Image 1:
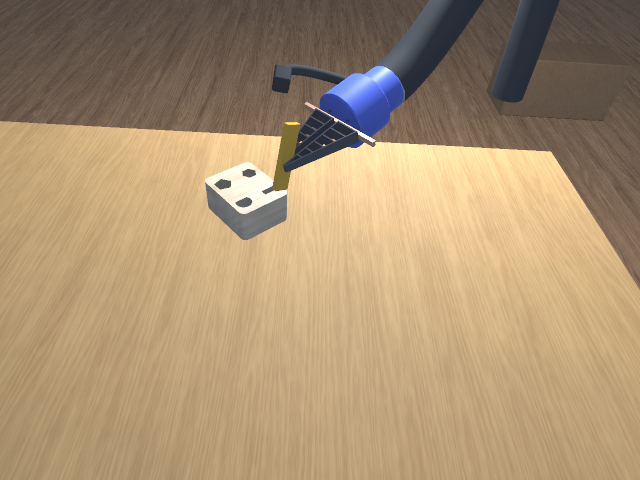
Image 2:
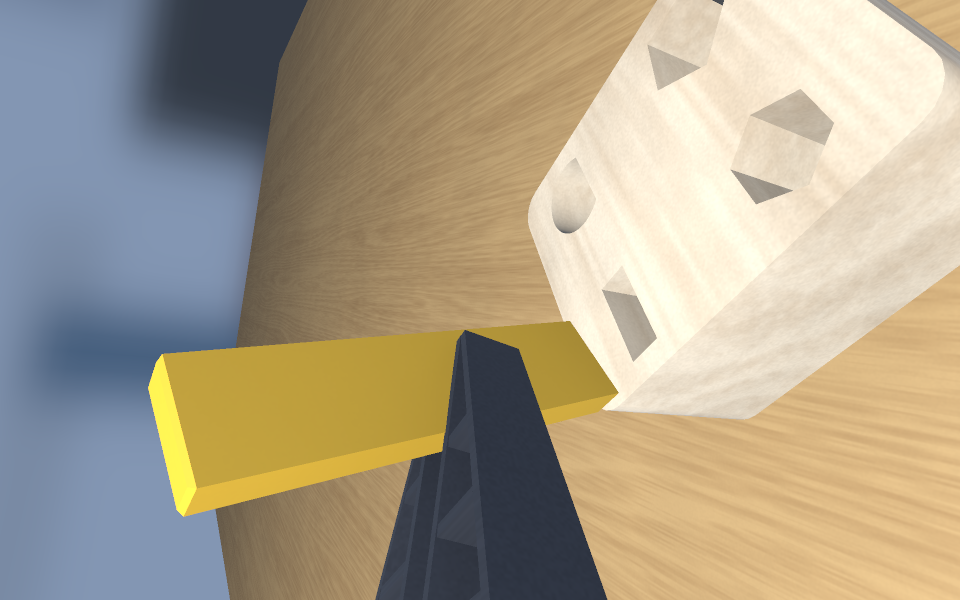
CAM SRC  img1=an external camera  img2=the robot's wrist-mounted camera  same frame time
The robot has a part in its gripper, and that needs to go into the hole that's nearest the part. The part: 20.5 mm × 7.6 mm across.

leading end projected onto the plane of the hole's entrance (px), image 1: (279, 192)

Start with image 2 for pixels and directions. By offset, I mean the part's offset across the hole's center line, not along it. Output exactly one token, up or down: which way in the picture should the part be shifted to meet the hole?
up

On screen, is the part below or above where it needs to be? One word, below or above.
below
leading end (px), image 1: (279, 189)

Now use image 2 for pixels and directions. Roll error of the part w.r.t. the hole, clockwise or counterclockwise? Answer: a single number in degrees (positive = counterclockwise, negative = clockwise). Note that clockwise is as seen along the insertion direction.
1
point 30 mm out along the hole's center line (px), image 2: (515, 293)

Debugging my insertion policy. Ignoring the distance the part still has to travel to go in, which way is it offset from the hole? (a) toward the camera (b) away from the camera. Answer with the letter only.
b
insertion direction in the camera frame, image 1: [-0.06, 0.72, 0.69]
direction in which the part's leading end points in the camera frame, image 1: [-0.21, 0.86, 0.46]
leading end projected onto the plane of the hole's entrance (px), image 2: (605, 367)
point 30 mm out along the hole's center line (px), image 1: (269, 171)

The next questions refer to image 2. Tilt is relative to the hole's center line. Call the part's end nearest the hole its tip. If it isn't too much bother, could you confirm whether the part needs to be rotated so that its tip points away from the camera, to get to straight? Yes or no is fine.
No

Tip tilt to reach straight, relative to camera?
16° toward the camera.
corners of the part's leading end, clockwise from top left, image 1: (272, 189), (283, 187), (286, 189), (275, 191)

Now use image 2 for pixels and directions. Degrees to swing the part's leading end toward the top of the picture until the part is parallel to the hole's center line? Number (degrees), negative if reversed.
-9

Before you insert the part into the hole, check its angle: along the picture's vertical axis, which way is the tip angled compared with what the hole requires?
Up
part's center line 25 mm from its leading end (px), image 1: (283, 171)
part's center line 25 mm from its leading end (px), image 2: (509, 377)
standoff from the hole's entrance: 6 mm
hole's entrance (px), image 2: (627, 312)
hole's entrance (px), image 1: (269, 189)
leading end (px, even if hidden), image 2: (585, 365)

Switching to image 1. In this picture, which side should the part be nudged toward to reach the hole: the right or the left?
It should be nudged toward the left.
